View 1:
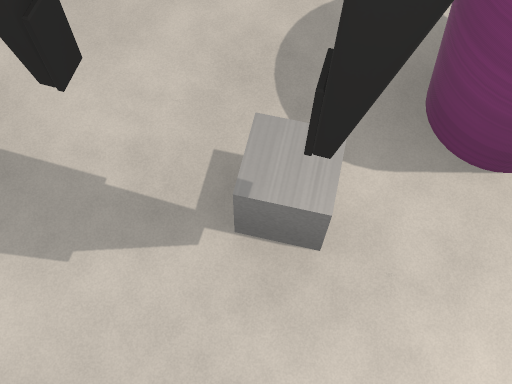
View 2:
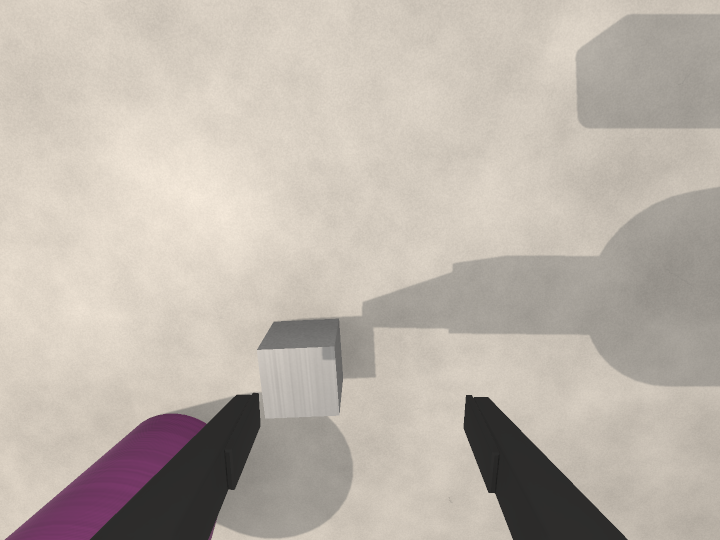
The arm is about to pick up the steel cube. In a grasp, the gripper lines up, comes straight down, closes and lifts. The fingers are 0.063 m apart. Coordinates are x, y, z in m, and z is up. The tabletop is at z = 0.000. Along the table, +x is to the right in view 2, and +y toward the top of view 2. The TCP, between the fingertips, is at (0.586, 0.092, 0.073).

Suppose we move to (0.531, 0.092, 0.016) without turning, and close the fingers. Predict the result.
A finger hits the steel cube on the way in.

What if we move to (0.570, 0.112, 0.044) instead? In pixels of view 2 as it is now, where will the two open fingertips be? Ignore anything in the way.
(234, 314) and (405, 316)
